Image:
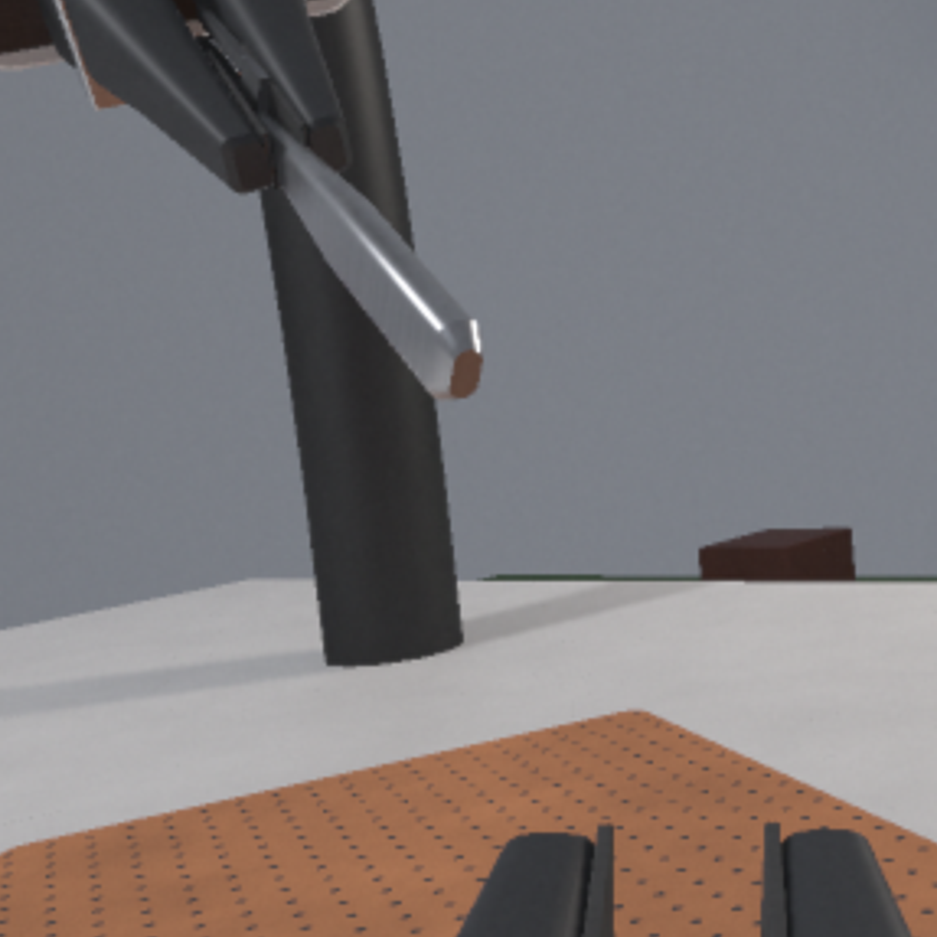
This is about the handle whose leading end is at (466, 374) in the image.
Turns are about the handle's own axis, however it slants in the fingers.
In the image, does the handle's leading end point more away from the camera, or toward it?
Toward
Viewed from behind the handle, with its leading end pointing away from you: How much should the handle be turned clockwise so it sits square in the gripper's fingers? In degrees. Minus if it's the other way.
+18
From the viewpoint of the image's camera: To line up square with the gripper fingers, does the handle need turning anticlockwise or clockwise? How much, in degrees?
18° anticlockwise
